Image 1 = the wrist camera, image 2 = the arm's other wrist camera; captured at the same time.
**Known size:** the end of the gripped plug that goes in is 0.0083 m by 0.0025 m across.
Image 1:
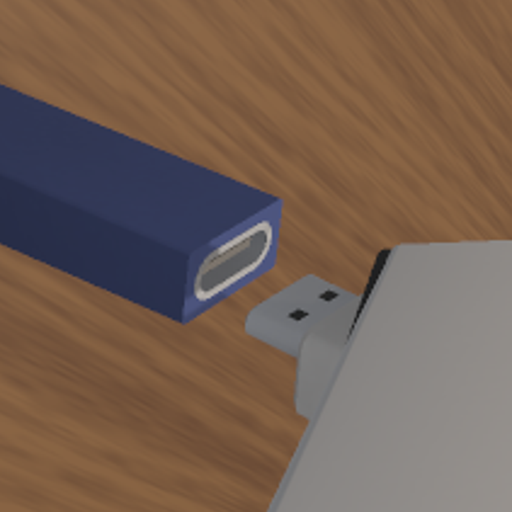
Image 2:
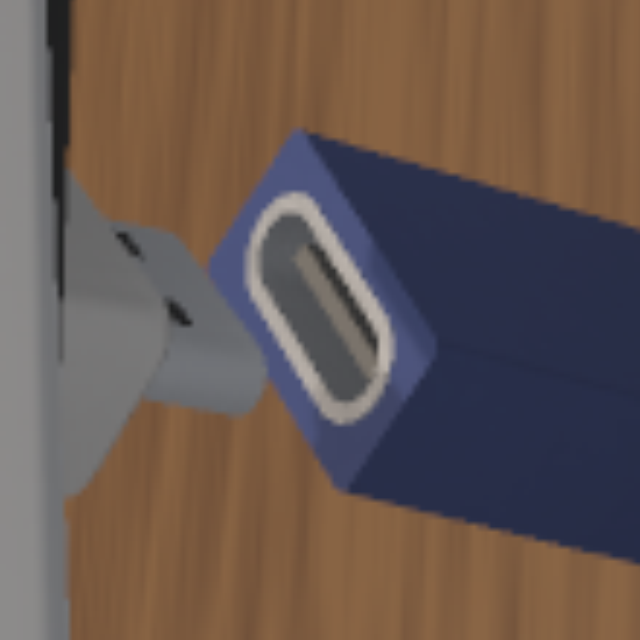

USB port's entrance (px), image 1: (233, 260)
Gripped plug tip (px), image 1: (278, 302)
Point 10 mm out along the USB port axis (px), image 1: (339, 305)
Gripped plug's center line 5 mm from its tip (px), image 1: (329, 327)
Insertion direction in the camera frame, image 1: [-0.89, -0.32, 0.32]
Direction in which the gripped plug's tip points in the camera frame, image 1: [-0.86, -0.33, 0.39]
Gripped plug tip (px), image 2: (206, 323)
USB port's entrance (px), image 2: (318, 306)
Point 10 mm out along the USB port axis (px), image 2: (87, 244)
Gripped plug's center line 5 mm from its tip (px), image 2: (90, 300)
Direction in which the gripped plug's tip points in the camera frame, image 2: [0.76, 0.27, 0.59]
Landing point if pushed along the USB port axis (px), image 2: (352, 361)
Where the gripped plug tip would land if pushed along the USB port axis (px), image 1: (211, 274)
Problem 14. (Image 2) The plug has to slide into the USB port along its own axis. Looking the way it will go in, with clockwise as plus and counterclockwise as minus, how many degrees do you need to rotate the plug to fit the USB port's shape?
+2.1°
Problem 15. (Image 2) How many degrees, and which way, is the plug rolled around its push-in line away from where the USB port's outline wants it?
2.1° counterclockwise.
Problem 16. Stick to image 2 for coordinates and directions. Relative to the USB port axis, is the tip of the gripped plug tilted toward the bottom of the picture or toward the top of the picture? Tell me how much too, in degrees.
Up, 2.7°
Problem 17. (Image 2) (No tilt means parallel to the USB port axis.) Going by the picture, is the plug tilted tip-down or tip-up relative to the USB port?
tip-up
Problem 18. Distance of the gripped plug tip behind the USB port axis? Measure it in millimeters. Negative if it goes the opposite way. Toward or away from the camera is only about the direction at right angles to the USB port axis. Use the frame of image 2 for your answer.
-2.5
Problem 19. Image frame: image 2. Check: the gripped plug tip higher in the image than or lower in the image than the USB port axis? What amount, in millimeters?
Lower, 1.5 mm
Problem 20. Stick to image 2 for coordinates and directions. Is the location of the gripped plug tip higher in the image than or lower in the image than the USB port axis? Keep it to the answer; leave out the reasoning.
Lower
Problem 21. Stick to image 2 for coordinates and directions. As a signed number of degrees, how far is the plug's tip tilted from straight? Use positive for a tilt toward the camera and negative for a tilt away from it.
-3.4°
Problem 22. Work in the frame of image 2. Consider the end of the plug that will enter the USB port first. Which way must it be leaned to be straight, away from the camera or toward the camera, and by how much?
Toward the camera, 3.4°
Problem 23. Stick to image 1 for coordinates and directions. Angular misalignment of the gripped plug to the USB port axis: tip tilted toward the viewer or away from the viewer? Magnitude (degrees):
Away, 3.9°
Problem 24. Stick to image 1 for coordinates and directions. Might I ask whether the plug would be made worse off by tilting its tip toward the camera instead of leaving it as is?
No
